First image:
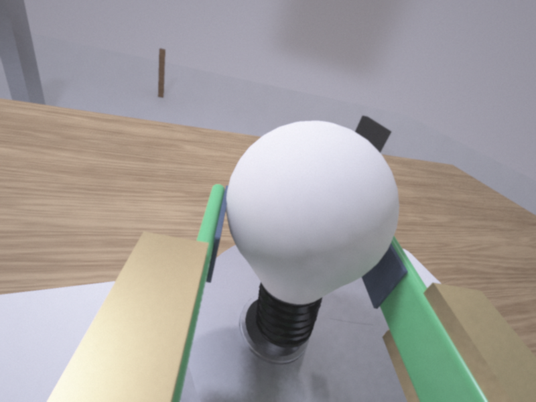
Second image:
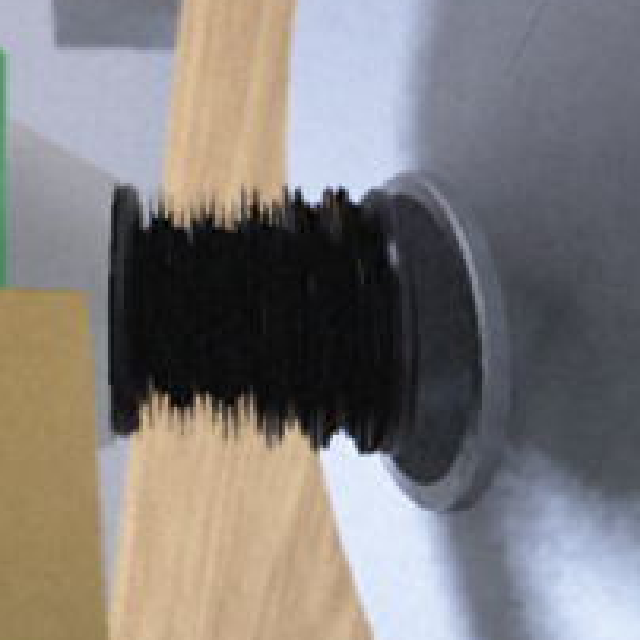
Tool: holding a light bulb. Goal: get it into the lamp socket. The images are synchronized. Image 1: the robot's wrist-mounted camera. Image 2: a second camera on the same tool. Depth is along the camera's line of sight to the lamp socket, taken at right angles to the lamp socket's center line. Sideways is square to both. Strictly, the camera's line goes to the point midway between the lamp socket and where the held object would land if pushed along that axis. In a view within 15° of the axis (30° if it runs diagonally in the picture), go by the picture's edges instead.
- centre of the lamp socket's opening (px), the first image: (275, 323)
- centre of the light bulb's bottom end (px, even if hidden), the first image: (284, 321)
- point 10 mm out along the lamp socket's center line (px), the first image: (282, 310)
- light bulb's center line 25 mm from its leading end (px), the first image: (292, 279)
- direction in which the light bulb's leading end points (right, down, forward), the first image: [-0.10, 0.89, 0.45]
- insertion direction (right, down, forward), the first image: [-0.24, 0.81, 0.54]
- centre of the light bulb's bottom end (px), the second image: (391, 318)
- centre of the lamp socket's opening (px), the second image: (405, 334)
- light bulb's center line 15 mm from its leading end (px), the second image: (229, 312)
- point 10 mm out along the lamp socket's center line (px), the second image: (302, 333)
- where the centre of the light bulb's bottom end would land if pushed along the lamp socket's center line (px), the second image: (415, 319)
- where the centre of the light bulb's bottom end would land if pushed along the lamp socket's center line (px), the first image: (282, 324)
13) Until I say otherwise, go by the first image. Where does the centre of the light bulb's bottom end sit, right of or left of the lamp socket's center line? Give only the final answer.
right
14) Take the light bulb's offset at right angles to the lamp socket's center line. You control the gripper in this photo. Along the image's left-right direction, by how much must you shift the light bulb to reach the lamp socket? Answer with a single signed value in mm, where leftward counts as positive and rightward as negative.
+2.9 mm
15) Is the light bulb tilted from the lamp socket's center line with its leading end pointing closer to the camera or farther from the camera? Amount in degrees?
2.4° closer
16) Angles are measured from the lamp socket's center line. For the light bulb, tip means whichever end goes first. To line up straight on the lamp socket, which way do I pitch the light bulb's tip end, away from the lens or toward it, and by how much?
Away from the lens, 2.4°
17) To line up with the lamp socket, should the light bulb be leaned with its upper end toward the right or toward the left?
Its upper end should be leaned toward the right.
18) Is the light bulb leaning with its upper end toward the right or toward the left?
Its upper end is leaning toward the left.
